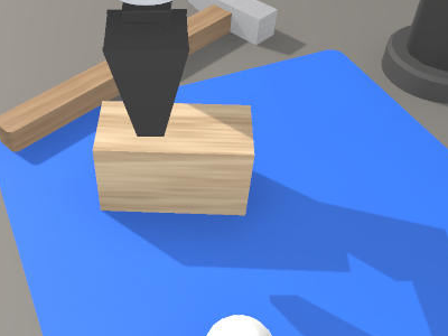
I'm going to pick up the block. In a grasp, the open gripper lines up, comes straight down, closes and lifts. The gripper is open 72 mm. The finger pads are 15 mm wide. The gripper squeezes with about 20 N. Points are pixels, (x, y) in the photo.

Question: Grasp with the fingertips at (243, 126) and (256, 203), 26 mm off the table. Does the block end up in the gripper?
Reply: Yes
